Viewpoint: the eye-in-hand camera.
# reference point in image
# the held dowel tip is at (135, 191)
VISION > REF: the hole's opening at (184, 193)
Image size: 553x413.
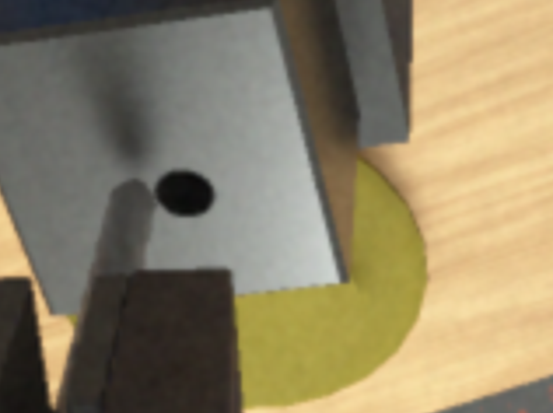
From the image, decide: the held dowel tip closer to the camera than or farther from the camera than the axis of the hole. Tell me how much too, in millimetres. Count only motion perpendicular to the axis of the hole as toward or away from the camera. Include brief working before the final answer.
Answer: Leading end at (135, 191), hole at (184, 193)
Gap along the axis ≈ 2.2 mm
Pushed straight in, it lands at (138, 176)
Its miss has a component of 7.2 px closer to the camera
Scale that way ≈ 8.2 px/mm
Offset = 7.2 / 8.2 = 0.9 mm
=> 0.9 mm closer

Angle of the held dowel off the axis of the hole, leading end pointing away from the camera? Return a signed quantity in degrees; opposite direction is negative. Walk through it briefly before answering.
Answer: If it were straight, the held dowel would be seen about 39° from end-on
It's seen about 27° from end-on
Its rear end leans 39 - 27 = 12° closer to the camera, so its leading end points farther from the camera
=> 12

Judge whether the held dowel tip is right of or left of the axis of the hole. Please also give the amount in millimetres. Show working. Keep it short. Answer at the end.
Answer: Leading end at (135, 191), hole at (184, 193)
Gap along the axis ≈ 2.2 mm
Pushed straight in, it lands at (138, 176)
Its miss has a component of 48.7 px left
Scale that way ≈ 10.54 px/mm
Offset = 48.7 / 10.54 = 4.6 mm
=> 4.6 mm left

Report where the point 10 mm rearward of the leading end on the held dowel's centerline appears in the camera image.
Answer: (124, 240)

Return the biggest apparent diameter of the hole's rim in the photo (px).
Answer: 61

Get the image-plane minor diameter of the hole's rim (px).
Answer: 48

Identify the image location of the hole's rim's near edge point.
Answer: (189, 170)

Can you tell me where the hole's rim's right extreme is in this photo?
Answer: (214, 200)

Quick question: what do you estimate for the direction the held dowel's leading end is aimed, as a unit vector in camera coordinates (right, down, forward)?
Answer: [-0.02, -0.54, 0.84]

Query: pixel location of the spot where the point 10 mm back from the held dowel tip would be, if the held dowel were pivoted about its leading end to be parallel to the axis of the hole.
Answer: (121, 258)
